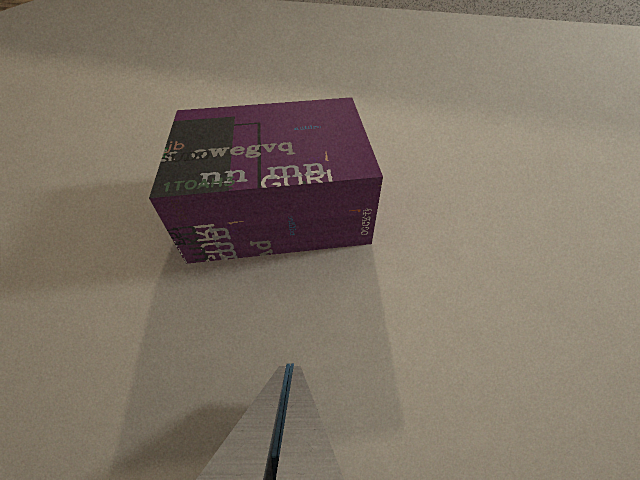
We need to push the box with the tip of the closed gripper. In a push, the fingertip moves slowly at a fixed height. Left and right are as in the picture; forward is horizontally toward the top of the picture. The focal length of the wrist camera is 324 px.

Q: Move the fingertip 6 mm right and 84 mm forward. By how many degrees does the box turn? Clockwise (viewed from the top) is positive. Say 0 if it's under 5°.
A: -27

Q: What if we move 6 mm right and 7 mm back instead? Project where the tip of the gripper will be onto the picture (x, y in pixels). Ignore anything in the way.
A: [309, 413]
